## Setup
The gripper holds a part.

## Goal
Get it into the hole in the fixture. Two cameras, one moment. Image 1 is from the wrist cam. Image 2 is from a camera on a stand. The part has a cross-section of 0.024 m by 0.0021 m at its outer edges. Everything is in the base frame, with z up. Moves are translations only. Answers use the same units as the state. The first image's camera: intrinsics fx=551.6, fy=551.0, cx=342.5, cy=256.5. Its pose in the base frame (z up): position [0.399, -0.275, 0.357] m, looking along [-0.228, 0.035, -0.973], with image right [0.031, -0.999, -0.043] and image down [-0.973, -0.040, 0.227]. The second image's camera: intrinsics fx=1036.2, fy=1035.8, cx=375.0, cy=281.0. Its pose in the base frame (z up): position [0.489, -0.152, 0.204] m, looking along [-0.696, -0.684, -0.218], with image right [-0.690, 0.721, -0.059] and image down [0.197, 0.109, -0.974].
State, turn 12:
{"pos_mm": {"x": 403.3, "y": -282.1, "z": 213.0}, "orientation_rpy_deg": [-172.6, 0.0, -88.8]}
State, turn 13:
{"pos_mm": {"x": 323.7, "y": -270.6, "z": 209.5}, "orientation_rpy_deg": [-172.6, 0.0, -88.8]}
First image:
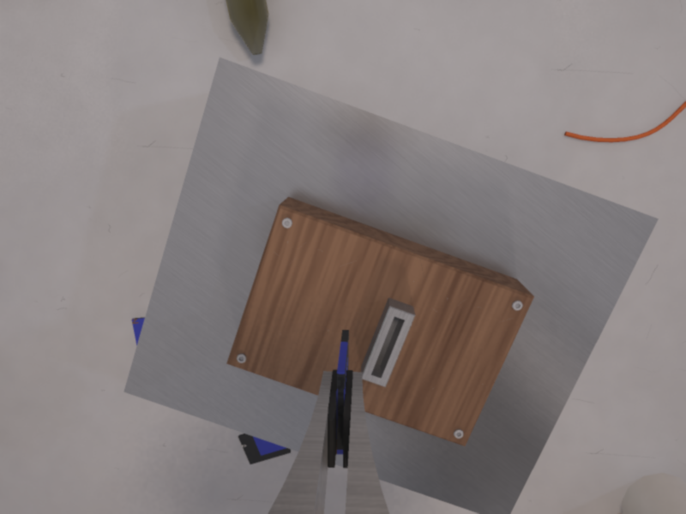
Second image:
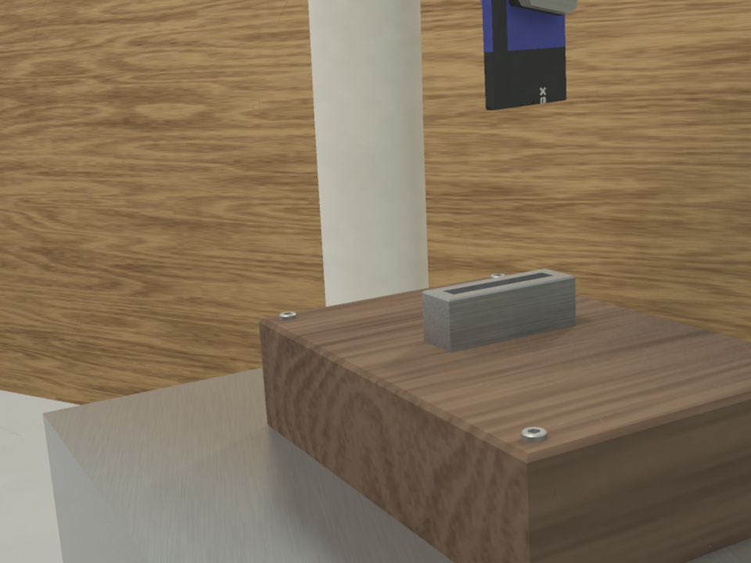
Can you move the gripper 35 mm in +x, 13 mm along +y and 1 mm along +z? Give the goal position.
{"x": 358.7, "y": -257.6, "z": 210.5}
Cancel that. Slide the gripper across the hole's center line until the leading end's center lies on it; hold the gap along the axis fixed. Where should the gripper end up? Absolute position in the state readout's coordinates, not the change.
{"x": 314.2, "y": -286.1, "z": 209.5}
